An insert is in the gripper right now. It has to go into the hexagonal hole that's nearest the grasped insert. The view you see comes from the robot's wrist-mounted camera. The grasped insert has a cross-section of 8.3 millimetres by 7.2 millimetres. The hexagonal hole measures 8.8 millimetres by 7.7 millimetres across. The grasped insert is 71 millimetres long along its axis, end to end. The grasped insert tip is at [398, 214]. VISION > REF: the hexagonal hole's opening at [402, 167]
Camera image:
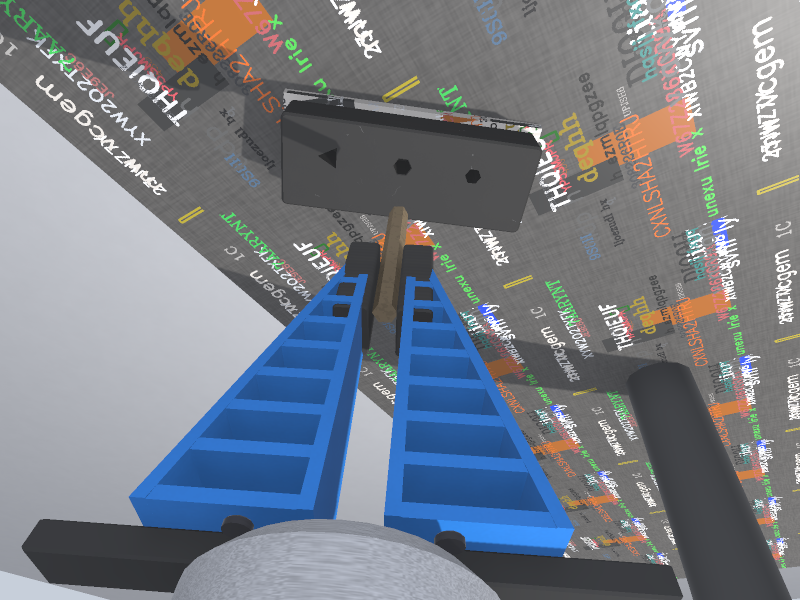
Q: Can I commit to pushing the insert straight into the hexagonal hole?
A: No. Swing the insert's tail end 2.5° to the right, pivoting on its tip. Roll it 5.9° clockwise, as seen from its tail end. Move the insert 1 mm to the right and 6 mm toward the viewer. Then guide it straight in.
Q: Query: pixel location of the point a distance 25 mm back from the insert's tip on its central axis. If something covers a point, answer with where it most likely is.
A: [394, 242]
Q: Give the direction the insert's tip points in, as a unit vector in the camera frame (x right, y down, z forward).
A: [0.06, -0.58, 0.81]
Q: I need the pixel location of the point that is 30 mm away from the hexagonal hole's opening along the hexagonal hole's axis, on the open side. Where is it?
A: [401, 193]
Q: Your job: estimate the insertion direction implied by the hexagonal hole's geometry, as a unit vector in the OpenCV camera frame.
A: [0.02, -0.60, 0.80]
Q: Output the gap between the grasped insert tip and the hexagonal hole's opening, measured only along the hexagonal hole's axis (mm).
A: 39
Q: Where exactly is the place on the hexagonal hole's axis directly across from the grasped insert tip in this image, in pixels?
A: [401, 201]
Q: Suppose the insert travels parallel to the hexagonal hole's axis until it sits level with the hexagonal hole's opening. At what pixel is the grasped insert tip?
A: [400, 178]
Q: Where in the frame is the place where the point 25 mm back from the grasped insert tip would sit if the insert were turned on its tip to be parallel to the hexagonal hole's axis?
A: [397, 243]
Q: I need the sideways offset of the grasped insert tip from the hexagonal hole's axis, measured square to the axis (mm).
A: 6
